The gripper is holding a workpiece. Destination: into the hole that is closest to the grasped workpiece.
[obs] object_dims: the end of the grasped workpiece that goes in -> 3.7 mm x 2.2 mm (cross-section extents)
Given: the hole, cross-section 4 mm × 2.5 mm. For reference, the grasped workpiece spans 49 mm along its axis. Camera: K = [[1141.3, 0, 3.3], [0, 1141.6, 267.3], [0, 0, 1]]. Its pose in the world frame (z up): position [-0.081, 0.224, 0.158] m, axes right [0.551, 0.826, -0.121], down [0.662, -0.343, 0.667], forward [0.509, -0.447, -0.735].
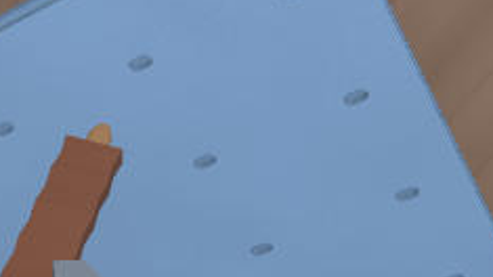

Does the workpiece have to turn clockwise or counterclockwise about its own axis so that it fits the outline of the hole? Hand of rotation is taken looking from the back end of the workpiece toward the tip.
Counterclockwise

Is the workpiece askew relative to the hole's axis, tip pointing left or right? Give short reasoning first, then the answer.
Tip at (104, 125)
20 mm back along its center line: (58, 229)
If it were straight, that would be at (96, 209)
The difference has a component of 38.1 px left
At about 7.18 px/mm, that's 38.1 / 7.18 = 5.3 mm
Its back end leans asin(5.3 / 20) = 15° that way, so its tip points right
Answer: Right

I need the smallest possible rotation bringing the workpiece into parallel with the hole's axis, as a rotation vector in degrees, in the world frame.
[-21, -4, 0]

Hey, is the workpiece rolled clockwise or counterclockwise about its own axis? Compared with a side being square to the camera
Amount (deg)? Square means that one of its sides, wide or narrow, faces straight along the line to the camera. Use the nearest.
17° counterclockwise

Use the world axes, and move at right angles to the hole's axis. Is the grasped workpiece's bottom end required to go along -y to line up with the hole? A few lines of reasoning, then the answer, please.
Move right ≈ 4.8 mm, along [0.55, 0.83, 0.00]
Move to the far side ≈ 2.0 mm, along [0.83, -0.55, 0.00]
y: 4.8 × 0.83 + 2.0 × -0.55 = 2.9 mm
Answer: No

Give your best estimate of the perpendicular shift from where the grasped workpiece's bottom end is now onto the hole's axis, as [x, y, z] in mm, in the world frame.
[4.3, 2.9, 0.0]

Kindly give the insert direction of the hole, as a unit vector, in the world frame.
[0.00, 0.00, -1.00]

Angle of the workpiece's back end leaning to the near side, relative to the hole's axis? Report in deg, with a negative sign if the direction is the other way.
-16

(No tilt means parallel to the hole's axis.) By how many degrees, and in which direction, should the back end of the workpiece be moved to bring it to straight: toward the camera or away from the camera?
16°, toward the camera

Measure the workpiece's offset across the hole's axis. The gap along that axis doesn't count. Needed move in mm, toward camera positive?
-2.0 mm

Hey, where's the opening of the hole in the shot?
(140, 62)

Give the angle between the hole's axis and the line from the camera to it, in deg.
32

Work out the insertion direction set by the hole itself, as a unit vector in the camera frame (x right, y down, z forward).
[0.12, -0.67, 0.74]

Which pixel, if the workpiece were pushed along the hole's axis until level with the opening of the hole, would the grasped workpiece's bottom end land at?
(112, 50)

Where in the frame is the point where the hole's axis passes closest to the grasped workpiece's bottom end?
(135, 139)
